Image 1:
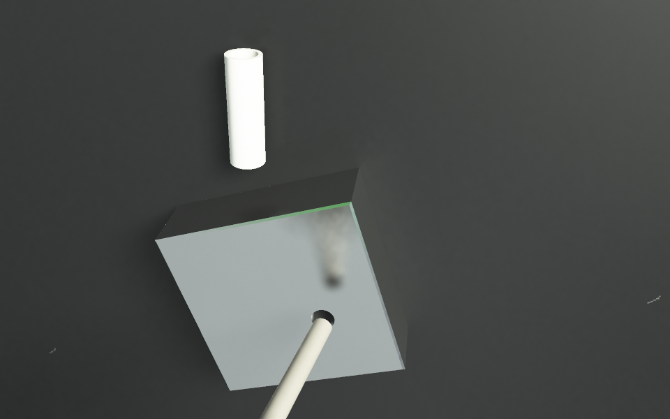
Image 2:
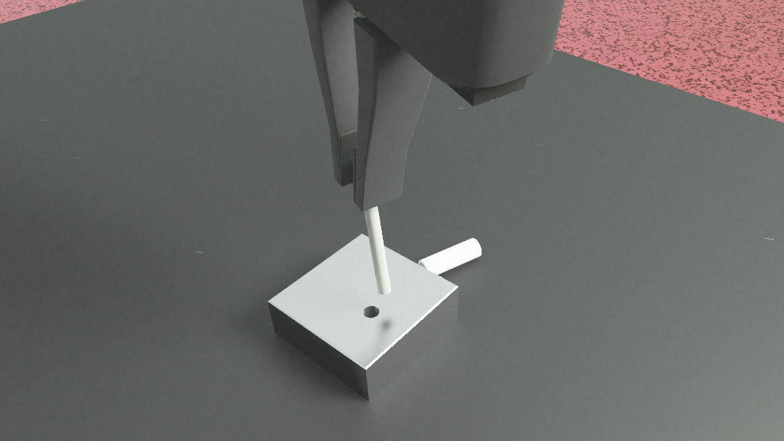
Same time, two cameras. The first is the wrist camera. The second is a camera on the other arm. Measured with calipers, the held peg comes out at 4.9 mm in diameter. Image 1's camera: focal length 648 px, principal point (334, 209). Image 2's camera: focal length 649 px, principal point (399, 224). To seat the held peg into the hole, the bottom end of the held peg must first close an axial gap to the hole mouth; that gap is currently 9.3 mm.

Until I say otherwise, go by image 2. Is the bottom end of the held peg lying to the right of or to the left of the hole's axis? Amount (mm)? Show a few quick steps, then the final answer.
Tip at (384, 290), hole at (371, 311)
Gap along the axis ≈ 9.3 mm
Pushed straight in, it lands at (385, 308)
Its miss has a component of 14.9 px to the right
Scale that way ≈ 2.61 px/mm
Offset = 14.9 / 2.61 = 5.7 mm
Final answer: 5.7 mm right
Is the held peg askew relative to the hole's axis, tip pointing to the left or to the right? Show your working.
Tip at (384, 290)
30 mm back along its center line: (372, 221)
If it were straight, that would be at (380, 228)
The difference has a component of 6.9 px to the left
At about 2.86 px/mm, that's 6.9 / 2.86 = 2.4 mm
Its tail end leans asin(2.4 / 30) = 5° that way, so its tip points to the right
Final answer: Right
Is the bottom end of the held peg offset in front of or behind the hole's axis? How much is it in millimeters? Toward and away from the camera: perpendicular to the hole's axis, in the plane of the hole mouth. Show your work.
Image 2: tip at (384, 290), hole at (371, 311)
Image 1: tip at (322, 326), hole at (322, 319)
Let g be the gap along the axis, d the offset away from image 2's camera, and s the offset to the right in image 2
s ≈ 5.7 mm
In image 2 it looks 7.4 mm out along the axis: 0.69 g + 0.72 d - 0.01 s = 7.4
In image 1 it looks 0.3 mm across the axis (right is positive): -0.96 d + 0.29 s = 0.3
Solving: g = 9.3 mm, d = 1.4 mm
Final answer: 1.4 mm behind
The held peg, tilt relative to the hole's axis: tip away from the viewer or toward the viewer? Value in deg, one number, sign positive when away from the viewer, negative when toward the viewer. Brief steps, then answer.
If it were straight, the held peg would be seen about 46° from end-on
It's seen about 55° from end-on
Its tail end leans 55 - 46 = 9° away from the viewer, so its tip points toward the viewer
Final answer: -9
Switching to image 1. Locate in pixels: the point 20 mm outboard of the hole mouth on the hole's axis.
(310, 373)
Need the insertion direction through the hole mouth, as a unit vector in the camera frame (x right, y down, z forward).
[0.14, -0.50, 0.86]
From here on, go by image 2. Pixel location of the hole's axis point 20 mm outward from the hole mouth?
(367, 273)
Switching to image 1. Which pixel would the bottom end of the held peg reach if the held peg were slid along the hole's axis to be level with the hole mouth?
(328, 302)
